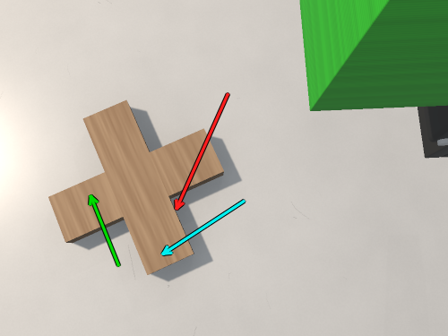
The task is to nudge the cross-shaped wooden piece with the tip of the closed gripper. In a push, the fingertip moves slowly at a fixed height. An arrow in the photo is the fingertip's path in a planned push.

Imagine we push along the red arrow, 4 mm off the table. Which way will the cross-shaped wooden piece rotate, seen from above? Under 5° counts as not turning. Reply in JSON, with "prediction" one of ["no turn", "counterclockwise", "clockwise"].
{"prediction": "clockwise"}
